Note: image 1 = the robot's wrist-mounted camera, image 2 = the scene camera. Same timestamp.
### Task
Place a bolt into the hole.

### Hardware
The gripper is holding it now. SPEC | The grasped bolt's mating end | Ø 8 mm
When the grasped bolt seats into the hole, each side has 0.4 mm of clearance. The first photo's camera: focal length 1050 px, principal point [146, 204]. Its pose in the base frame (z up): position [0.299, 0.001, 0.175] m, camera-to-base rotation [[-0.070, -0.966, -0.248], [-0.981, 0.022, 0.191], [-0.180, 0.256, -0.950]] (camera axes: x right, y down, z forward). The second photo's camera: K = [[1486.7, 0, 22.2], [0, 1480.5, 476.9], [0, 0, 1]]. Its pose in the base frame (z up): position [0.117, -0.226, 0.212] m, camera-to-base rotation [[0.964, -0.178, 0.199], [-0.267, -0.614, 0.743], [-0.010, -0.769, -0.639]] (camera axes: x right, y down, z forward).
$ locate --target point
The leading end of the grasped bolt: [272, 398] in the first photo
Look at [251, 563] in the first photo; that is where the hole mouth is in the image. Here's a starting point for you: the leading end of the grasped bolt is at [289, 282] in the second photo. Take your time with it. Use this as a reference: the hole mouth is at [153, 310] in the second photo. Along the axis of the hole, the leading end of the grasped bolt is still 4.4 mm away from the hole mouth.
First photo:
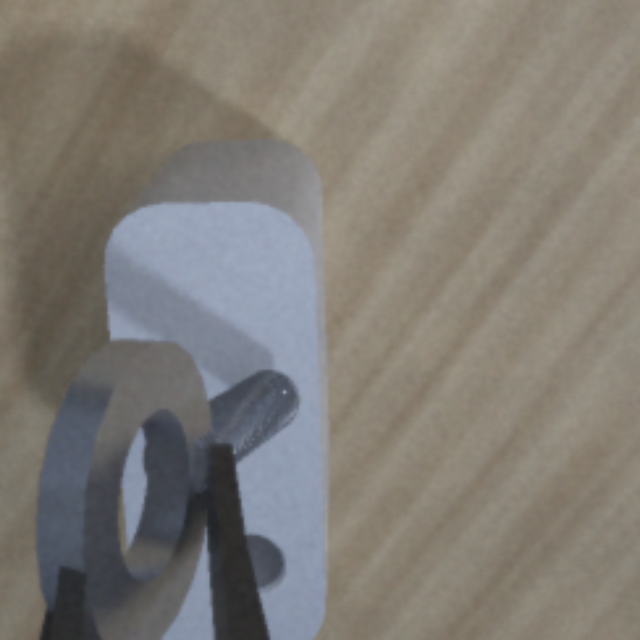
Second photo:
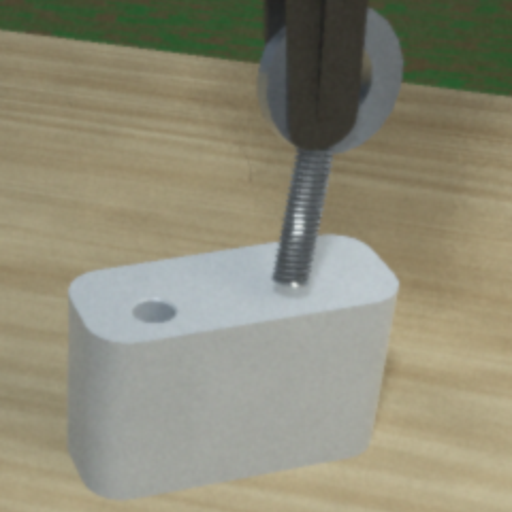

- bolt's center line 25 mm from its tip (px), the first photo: [199, 446]
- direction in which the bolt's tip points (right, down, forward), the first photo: [0.43, -0.05, 0.90]
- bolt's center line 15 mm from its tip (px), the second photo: [303, 211]
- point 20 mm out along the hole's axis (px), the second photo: [158, 225]
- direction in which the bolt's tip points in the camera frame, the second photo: [-0.12, 0.92, 0.38]
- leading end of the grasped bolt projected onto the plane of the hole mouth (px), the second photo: [287, 300]
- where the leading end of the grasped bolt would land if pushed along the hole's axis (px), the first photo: [274, 384]
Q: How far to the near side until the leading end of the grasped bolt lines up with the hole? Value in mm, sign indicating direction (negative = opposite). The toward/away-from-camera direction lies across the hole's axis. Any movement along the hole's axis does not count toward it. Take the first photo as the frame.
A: -28.3
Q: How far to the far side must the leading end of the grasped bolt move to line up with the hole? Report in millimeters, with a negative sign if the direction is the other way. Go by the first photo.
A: 28.3
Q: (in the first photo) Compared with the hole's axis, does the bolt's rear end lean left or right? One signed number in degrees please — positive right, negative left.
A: -16
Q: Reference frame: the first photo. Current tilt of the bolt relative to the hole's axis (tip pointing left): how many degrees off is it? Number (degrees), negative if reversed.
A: -16
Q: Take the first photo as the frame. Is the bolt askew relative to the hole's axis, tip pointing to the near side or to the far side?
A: far side
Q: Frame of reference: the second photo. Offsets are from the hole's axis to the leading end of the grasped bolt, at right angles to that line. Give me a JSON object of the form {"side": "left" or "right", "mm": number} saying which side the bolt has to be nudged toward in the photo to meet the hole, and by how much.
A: {"side": "left", "mm": 27.3}
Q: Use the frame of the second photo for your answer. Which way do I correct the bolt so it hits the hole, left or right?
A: left
